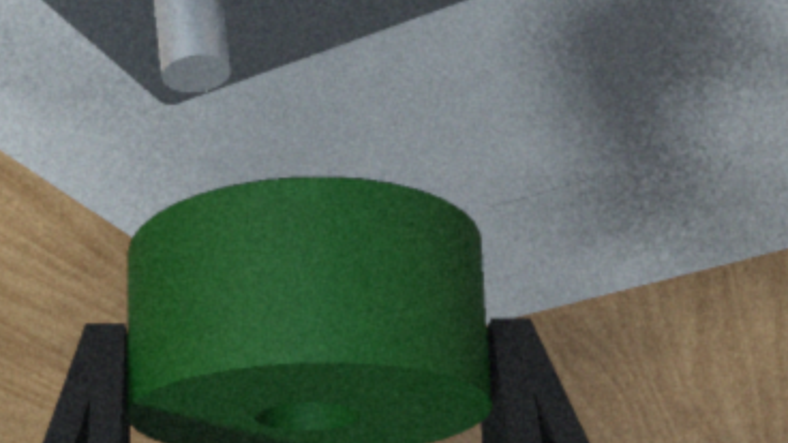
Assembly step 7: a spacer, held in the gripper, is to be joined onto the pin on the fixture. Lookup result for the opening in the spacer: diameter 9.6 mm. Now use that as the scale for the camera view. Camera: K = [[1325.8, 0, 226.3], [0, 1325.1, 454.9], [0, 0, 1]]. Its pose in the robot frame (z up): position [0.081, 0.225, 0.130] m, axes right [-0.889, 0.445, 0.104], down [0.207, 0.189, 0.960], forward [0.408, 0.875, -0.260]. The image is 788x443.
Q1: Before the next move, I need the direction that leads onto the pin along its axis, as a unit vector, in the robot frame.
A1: [0.00, 0.00, -1.00]
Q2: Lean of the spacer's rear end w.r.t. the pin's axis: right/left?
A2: Left
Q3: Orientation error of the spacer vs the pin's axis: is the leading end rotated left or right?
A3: Right
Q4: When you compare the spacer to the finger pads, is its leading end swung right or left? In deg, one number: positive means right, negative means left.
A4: 0
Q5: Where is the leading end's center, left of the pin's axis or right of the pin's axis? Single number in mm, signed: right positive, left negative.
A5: +8.1
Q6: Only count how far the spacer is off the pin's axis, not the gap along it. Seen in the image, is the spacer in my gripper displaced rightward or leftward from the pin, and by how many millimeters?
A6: Rightward, 8.1 mm
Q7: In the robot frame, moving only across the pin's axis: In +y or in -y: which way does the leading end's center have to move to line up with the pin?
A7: -y
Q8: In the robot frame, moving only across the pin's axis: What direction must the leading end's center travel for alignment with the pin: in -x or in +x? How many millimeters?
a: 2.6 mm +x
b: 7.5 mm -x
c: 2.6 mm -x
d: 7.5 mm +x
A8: d
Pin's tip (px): (196, 74)
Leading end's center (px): (303, 251)
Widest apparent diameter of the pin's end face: 69 px
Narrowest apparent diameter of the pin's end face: 37 px
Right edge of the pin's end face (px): (230, 69)
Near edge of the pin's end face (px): (192, 55)
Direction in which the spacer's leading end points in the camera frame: [-0.01, -0.97, 0.24]
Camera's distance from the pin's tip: 13.4 cm
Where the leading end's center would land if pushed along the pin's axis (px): (279, 63)
